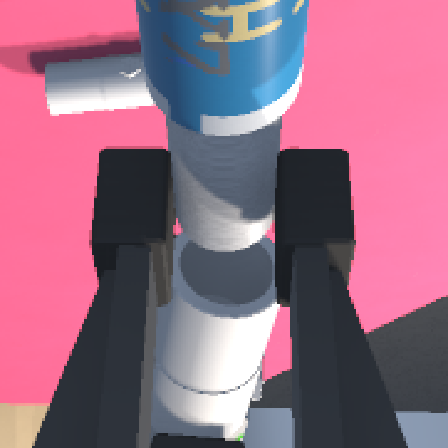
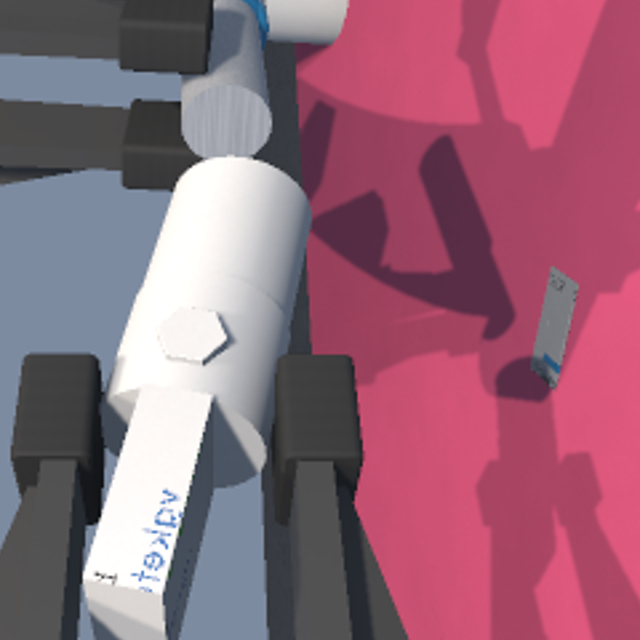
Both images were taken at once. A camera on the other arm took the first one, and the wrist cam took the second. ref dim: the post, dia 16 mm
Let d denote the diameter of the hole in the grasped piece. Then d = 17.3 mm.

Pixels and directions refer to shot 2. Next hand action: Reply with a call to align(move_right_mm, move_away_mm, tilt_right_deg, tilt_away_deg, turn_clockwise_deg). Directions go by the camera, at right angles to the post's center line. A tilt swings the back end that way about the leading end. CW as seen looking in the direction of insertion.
align(-1.5, 0.0, 14, -8, 0)
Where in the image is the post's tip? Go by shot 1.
(225, 205)
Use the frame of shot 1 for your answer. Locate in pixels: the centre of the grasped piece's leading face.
(227, 265)
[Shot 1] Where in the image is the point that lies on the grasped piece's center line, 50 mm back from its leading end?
(190, 408)
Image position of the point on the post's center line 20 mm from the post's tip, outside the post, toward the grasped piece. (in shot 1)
(225, 259)
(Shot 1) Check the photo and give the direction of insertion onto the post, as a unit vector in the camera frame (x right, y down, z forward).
[0.00, -0.56, -0.83]
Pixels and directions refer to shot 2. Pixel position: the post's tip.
(226, 125)
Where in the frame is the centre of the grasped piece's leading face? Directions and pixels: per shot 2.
(242, 209)
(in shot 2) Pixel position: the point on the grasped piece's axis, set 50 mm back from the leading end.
(170, 474)
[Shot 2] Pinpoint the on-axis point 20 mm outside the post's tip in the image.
(231, 189)
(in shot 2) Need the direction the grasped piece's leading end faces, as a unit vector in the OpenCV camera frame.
[0.21, -0.74, 0.64]
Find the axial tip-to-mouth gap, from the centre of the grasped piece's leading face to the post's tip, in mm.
25.8 mm
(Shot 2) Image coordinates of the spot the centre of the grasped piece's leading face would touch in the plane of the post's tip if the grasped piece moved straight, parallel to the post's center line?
(234, 124)
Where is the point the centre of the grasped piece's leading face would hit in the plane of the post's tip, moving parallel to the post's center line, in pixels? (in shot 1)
(226, 197)
